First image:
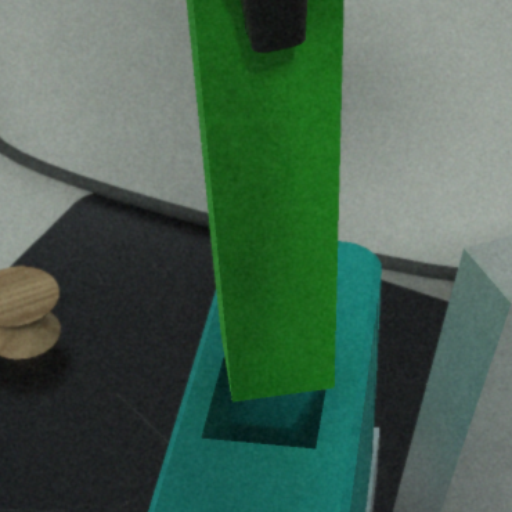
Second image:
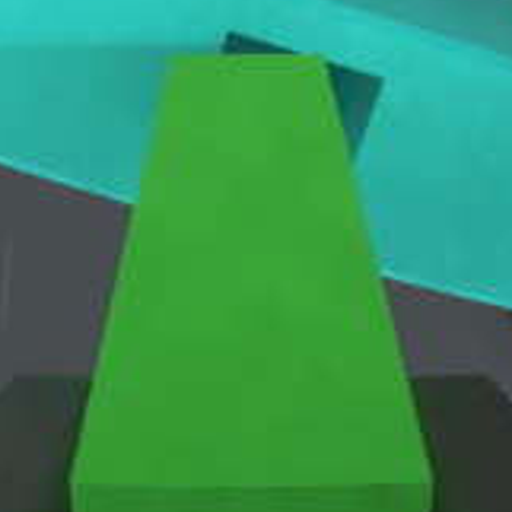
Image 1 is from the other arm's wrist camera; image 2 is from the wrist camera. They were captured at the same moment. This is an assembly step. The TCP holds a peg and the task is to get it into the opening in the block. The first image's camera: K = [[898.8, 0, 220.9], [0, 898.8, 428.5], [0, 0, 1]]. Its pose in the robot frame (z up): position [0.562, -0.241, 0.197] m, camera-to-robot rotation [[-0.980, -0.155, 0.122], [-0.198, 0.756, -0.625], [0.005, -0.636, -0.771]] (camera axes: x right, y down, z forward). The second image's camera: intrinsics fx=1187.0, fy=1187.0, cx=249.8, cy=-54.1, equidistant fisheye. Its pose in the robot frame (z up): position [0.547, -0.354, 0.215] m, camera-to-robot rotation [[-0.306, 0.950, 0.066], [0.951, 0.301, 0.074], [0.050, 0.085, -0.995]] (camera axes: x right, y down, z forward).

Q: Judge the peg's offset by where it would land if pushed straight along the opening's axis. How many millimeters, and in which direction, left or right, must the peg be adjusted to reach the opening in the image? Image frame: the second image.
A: 3.6 mm, right
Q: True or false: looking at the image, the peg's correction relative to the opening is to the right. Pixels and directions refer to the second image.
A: True
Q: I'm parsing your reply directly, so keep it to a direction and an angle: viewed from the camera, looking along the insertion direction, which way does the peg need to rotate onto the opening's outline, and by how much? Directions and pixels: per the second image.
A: clockwise 18°
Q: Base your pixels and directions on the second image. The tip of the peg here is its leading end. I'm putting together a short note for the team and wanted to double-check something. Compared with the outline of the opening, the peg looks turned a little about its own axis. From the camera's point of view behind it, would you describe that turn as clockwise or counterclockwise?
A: Counterclockwise
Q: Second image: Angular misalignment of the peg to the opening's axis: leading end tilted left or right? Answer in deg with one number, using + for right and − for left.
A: 1
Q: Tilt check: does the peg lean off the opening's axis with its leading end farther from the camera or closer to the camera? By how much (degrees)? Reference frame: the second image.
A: farther, 1°
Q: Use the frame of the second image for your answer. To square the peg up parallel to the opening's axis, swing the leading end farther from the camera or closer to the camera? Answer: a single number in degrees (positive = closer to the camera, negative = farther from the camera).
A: 1
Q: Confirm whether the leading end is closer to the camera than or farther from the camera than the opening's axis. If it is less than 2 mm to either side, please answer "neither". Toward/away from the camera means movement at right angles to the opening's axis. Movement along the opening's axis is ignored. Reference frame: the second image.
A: closer
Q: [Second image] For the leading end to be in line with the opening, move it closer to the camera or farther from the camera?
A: farther
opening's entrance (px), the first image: (267, 400)
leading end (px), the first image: (275, 359)
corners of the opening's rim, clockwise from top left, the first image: (223, 356), (330, 364), (315, 449), (200, 438)
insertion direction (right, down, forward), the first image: [0.10, 0.65, 0.75]
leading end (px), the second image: (246, 125)
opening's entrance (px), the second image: (281, 129)
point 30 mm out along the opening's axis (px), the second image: (296, 245)
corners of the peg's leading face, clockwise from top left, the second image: (170, 53), (322, 53), (320, 195), (173, 195)
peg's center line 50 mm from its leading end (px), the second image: (248, 362)
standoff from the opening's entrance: 5.0 mm
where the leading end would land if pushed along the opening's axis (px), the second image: (246, 110)
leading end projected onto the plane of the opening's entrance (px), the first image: (277, 381)
